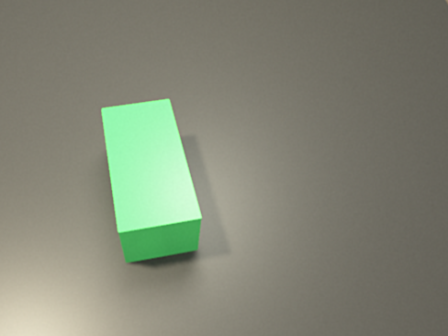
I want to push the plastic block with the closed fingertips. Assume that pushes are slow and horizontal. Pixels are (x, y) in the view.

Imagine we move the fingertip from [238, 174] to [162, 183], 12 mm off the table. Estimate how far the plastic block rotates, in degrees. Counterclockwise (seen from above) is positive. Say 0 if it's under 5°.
0
